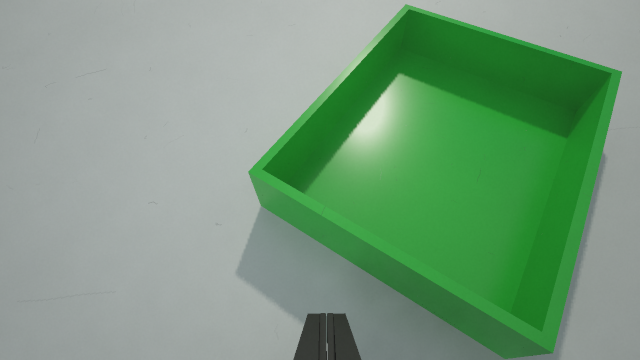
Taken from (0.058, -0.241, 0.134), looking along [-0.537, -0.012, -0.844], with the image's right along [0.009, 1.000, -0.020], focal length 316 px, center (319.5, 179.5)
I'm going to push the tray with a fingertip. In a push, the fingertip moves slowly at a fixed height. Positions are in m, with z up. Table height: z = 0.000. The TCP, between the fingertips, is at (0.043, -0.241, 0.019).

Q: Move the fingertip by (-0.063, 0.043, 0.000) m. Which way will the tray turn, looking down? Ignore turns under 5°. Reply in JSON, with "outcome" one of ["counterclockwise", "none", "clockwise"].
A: {"outcome": "none"}

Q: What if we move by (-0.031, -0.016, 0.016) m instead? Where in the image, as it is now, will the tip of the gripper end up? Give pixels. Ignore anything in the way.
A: (277, 220)
